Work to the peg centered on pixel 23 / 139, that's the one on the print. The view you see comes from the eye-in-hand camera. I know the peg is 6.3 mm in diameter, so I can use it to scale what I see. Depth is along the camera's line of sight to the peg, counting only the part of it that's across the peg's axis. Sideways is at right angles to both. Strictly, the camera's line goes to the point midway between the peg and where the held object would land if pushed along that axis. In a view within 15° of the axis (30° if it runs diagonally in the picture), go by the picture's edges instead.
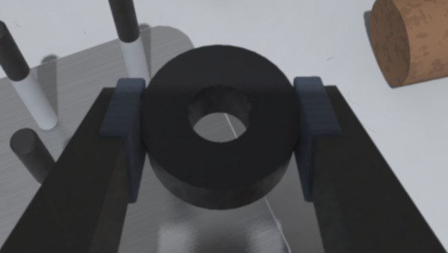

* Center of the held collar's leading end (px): (219, 138)
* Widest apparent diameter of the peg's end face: 24 px
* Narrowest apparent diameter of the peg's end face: 20 px

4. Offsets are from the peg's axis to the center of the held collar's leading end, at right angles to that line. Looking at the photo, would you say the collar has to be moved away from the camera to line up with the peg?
Yes

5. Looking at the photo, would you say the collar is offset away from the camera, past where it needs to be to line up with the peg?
No

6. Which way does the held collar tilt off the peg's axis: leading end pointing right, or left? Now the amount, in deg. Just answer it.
Left, 0.3 degrees

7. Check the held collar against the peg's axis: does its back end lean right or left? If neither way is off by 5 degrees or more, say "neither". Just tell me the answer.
neither
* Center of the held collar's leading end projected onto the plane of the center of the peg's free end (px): (219, 157)
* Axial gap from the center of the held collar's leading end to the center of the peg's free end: 10 mm
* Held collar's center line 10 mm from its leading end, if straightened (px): (219, 116)
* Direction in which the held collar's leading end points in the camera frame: [0.00, 0.48, 0.88]
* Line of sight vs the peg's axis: 30.2 degrees

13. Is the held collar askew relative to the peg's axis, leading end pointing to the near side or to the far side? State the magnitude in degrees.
Far side, 1.1 degrees

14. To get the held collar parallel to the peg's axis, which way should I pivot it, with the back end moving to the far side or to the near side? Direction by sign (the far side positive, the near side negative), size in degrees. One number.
1.1
